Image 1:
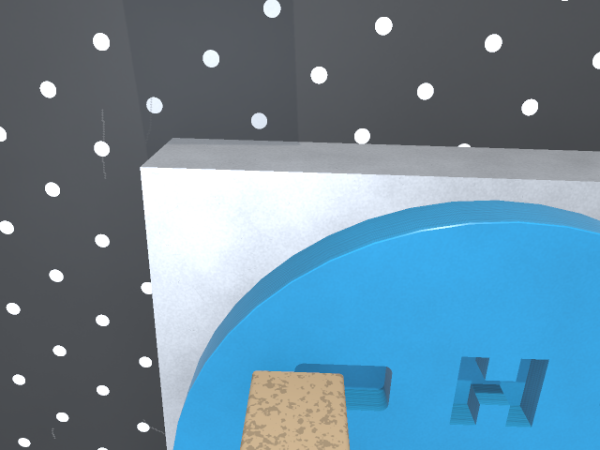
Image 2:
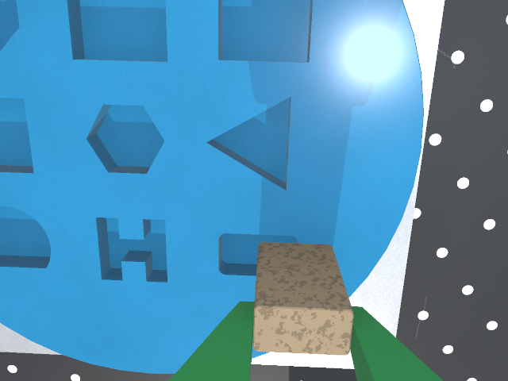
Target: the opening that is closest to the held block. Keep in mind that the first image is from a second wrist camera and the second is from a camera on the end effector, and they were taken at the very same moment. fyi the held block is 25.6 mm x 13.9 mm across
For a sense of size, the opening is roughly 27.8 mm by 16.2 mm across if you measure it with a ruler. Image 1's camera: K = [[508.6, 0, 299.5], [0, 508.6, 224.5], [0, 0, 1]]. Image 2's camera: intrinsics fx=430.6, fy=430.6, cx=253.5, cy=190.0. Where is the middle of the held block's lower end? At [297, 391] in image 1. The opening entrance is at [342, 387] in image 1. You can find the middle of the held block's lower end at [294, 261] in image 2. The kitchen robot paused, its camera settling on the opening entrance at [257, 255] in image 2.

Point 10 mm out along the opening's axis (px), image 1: [344, 412]
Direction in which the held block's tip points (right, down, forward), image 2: [0.04, -0.30, 0.95]
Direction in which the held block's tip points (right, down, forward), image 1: [0.02, -0.38, 0.93]
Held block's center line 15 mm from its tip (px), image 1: [295, 431]
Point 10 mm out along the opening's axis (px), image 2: [256, 269]
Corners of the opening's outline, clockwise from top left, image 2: [218, 233], [298, 236], [295, 277], [218, 274]
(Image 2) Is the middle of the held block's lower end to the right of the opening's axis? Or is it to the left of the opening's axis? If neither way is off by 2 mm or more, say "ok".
Right
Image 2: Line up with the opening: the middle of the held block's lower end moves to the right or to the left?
Left
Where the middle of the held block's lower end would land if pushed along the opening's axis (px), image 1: [297, 385]
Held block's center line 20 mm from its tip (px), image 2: [297, 291]
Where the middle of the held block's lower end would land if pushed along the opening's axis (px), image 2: [294, 257]
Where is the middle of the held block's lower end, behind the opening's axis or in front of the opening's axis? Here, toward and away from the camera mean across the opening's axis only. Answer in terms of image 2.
Behind
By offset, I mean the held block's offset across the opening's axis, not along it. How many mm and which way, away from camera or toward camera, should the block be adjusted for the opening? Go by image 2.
1 mm toward the camera.
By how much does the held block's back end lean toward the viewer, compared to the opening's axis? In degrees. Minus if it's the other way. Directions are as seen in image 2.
0
